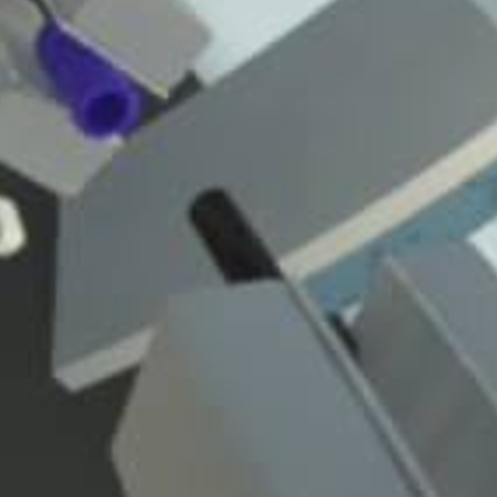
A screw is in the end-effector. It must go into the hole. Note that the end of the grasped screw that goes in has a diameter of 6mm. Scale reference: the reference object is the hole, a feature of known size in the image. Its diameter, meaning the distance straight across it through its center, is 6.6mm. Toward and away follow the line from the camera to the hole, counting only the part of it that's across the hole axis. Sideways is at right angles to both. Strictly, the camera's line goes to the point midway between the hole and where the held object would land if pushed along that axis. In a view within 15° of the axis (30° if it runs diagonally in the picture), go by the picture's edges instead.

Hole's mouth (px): (106, 112)
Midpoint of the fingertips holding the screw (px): (300, 351)
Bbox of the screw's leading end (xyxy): [186, 186, 229, 225]
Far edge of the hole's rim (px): (116, 126)
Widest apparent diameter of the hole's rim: 46 px
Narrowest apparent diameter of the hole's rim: 36 px
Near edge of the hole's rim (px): (96, 96)
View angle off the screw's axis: 47°
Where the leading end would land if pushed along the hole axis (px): (138, 102)
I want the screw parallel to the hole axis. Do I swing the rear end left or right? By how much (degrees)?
0°
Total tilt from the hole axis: 0°
